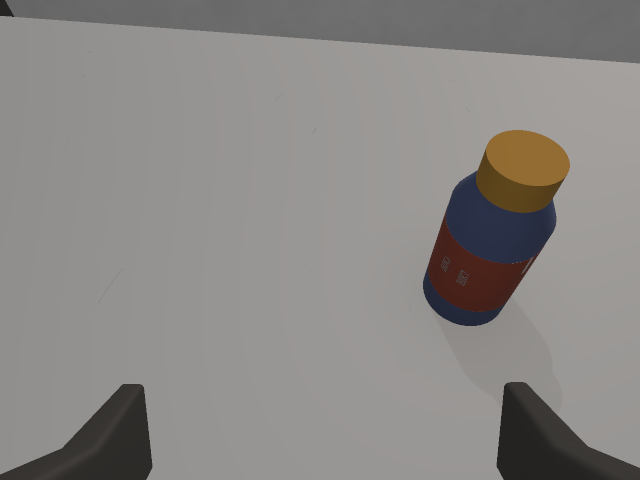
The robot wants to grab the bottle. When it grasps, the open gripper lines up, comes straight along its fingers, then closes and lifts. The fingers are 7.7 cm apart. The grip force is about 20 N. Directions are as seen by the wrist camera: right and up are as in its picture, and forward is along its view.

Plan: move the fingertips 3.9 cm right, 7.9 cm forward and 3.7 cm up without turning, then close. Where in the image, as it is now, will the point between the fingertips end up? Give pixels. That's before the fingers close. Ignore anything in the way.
[420, 249]

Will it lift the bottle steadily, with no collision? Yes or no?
No

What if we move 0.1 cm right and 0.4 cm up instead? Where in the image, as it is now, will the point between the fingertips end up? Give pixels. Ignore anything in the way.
[326, 408]
